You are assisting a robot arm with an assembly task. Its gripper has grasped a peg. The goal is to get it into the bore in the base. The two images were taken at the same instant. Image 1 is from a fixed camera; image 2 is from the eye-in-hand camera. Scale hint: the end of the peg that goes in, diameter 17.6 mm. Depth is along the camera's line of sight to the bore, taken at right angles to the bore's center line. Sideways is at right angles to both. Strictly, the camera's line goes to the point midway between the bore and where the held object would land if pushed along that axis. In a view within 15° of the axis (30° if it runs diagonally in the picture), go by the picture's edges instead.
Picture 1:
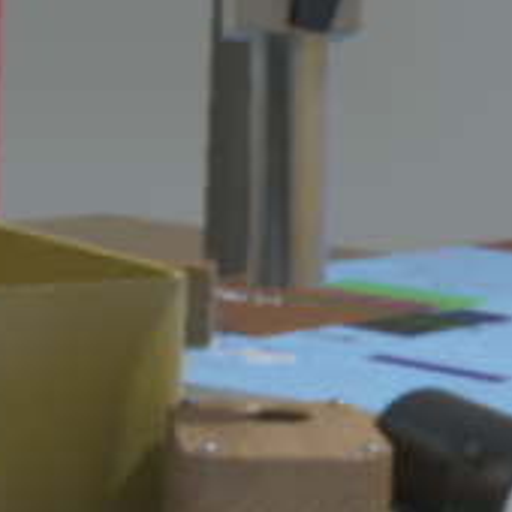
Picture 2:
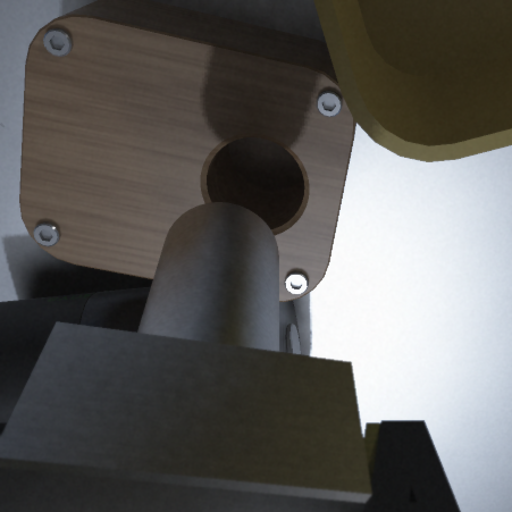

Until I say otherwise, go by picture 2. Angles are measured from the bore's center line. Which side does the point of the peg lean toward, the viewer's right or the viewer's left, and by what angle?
The viewer's left, 6°
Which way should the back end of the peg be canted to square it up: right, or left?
It should be canted left.
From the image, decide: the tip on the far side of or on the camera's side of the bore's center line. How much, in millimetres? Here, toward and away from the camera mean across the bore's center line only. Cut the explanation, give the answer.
Far side, 2.5 mm
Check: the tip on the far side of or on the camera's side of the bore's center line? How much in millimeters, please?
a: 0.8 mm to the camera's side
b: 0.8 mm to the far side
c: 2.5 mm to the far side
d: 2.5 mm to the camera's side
c
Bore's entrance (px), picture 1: [271, 414]
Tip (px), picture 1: [287, 287]
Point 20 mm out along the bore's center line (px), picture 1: [275, 328]
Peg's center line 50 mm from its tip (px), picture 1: [289, 68]
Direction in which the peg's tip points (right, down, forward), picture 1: [-0.01, 1.00, 0.01]
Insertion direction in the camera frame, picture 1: [-0.05, 0.99, 0.11]
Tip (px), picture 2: [221, 256]
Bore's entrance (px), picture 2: [255, 186]
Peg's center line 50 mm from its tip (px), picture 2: [198, 422]
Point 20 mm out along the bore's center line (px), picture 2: [239, 222]
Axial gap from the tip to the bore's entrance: 29.8 mm
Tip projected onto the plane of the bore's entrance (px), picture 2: [247, 197]
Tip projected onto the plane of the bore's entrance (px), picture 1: [282, 415]
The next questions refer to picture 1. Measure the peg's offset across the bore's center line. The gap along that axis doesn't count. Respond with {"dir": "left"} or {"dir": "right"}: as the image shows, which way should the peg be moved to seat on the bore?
{"dir": "left"}
